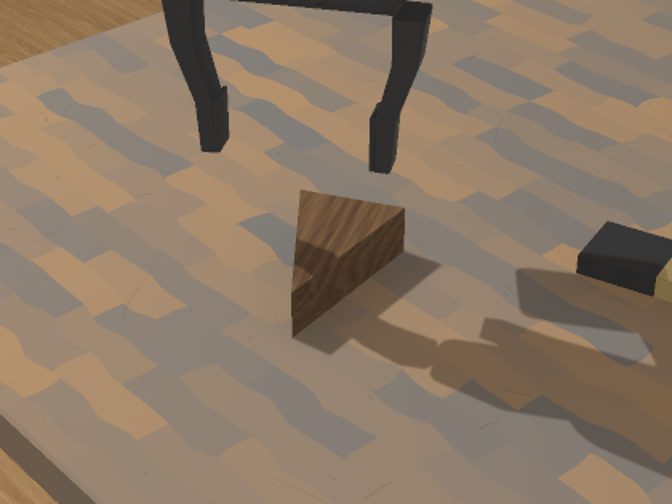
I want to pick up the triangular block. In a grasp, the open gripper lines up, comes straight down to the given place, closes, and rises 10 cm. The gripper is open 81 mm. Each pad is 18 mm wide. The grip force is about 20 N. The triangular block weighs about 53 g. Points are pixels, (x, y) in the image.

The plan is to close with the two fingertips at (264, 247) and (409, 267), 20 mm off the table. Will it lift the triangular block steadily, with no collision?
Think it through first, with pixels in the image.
Way in: clear.
The fingers overlap it by 8 mm from their tips.
Width at the pads: 36 mm
Once gripped, the pads press on it about 15° from head-on.
Weight: about 53 g
Center of mass: (333, 250), 15 mm horizontally from the middle of where it's gripped
The pads can hold that.
Answer: Yes.
